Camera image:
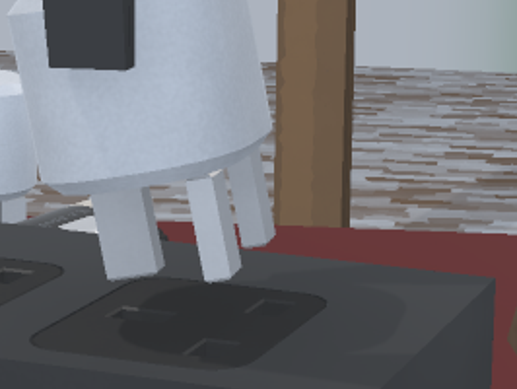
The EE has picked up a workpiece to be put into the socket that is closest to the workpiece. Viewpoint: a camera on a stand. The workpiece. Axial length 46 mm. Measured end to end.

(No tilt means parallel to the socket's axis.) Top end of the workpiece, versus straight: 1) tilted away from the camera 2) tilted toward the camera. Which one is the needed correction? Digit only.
2
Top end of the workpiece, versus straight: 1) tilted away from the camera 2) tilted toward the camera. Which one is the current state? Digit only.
1
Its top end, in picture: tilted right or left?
left
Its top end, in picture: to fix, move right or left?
right
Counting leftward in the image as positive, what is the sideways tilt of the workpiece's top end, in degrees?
11°
